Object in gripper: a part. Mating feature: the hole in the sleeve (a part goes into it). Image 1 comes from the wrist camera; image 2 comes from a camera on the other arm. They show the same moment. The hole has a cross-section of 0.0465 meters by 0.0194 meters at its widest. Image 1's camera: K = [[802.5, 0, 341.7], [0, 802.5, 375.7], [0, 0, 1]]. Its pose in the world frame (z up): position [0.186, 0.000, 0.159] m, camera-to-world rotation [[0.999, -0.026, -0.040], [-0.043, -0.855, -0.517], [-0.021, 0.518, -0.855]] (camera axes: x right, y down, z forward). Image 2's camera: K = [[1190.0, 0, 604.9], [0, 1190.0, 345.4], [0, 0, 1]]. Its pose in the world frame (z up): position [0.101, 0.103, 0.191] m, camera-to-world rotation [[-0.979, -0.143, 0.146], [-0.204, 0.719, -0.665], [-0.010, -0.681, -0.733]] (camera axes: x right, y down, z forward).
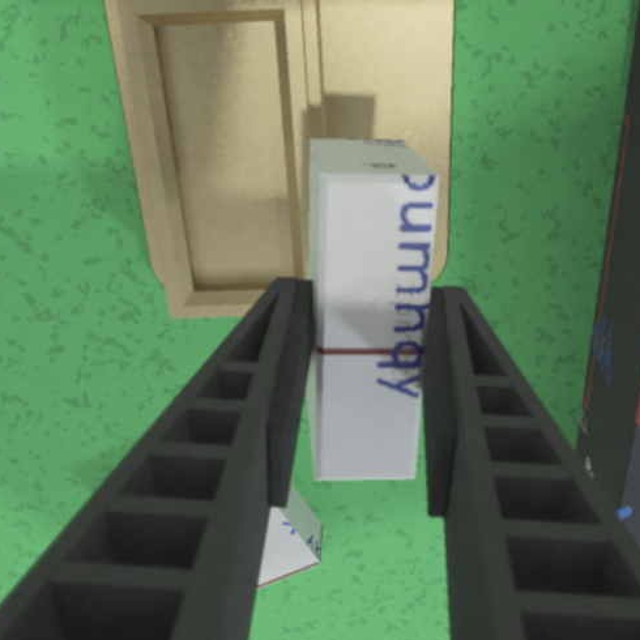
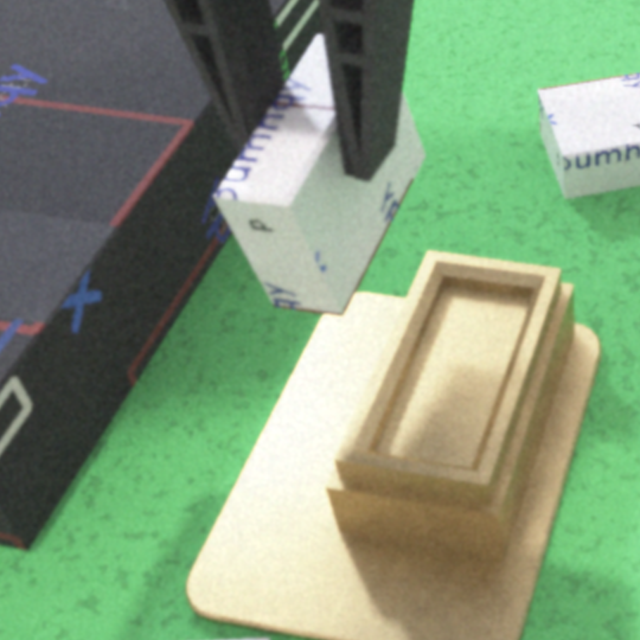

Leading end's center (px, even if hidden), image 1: (351, 271)
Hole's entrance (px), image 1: (228, 172)
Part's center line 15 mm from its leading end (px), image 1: (360, 303)
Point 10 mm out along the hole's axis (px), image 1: (219, 190)
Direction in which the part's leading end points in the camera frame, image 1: [-0.08, -0.41, 0.91]
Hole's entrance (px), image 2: (455, 357)
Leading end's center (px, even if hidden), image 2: (354, 231)
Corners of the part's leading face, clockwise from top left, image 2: (365, 156), (421, 161), (342, 315), (282, 307)
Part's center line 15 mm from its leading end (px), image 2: (329, 173)
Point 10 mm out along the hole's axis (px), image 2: (449, 320)
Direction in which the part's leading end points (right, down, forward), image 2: [0.13, 0.61, 0.78]
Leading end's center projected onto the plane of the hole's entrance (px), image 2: (370, 302)
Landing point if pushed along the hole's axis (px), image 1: (352, 228)
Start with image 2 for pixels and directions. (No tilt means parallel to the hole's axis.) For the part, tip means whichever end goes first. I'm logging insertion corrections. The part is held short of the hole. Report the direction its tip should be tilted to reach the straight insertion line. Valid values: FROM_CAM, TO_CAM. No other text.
TO_CAM
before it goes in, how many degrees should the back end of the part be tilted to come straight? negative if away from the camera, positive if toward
-3°
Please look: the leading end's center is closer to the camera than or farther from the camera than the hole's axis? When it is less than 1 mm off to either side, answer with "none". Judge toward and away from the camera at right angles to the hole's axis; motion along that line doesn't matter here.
Farther
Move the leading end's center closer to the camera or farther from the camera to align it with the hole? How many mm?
19 mm closer
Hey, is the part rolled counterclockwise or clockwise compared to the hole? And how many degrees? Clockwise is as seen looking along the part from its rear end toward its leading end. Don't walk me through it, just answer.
4° clockwise
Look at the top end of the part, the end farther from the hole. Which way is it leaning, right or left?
Left
